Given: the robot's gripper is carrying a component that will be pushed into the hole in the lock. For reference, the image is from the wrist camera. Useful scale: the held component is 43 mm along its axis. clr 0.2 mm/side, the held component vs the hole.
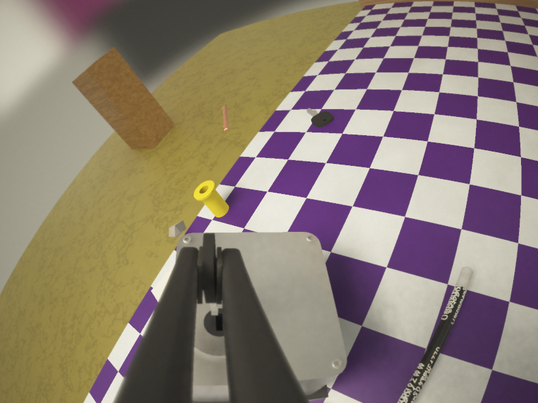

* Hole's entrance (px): (219, 322)
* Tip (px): (215, 309)
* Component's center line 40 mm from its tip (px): (208, 255)
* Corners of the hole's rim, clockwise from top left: (215, 313), (222, 313), (222, 330), (215, 330)
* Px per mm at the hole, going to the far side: 2.0
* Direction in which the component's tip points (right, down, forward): [-0.09, 0.64, 0.77]
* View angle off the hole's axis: 23.5°
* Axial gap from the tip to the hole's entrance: 4 mm
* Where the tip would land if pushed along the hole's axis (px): (215, 314)
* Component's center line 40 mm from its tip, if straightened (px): (210, 256)
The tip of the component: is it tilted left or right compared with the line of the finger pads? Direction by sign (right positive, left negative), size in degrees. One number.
4.2
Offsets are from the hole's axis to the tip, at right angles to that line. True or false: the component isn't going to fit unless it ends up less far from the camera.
True
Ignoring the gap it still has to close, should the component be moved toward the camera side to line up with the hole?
Yes
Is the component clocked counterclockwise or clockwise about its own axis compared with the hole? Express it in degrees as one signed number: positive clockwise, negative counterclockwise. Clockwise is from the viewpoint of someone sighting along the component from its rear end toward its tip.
0.0
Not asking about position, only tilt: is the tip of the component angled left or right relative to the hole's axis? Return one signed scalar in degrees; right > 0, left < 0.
0.6
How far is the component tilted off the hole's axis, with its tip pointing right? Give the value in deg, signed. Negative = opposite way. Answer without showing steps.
0.6
